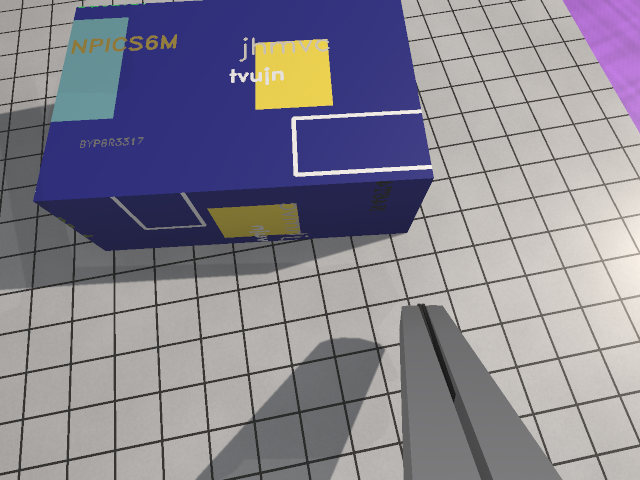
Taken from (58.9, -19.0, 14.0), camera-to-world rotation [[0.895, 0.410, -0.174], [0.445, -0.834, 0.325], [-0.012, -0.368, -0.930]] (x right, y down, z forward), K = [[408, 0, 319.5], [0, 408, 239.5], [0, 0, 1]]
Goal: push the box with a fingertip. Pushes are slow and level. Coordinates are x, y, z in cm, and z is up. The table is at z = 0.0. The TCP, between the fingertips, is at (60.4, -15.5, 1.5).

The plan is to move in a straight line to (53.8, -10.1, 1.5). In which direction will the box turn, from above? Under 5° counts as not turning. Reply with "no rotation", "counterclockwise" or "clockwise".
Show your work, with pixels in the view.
The push goes from (419, 314) to (307, 110).
In the view, it goes mostly up.
The center of mass is at (248, 124). Projected to the push's height, it's at (250, 133).
The push's line passes right of the center of mass.
Pushing up, right of the center of mass, turns it counterclockwise.
Answer: counterclockwise
